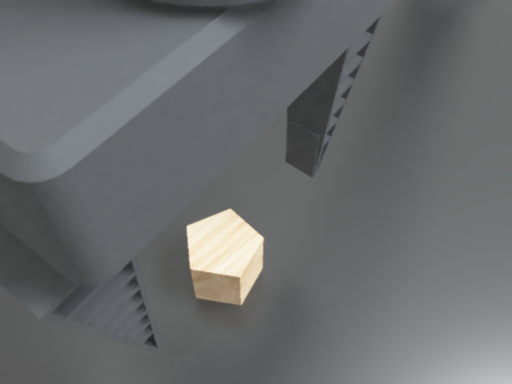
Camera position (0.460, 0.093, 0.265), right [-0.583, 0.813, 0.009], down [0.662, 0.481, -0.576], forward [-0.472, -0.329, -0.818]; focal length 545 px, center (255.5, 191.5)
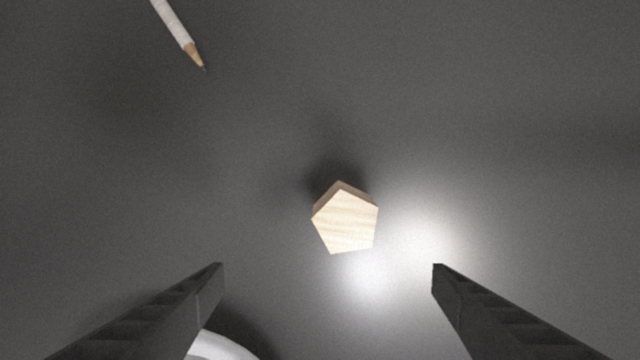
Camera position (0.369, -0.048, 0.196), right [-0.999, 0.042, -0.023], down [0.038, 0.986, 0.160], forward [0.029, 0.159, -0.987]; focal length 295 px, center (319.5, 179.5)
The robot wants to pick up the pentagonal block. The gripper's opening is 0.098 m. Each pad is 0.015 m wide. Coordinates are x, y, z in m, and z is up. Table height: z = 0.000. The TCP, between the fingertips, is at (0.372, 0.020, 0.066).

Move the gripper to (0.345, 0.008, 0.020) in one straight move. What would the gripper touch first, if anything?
Nothing

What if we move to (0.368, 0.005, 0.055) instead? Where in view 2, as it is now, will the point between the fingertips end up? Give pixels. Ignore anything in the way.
(332, 239)

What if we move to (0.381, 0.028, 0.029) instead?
(311, 261)
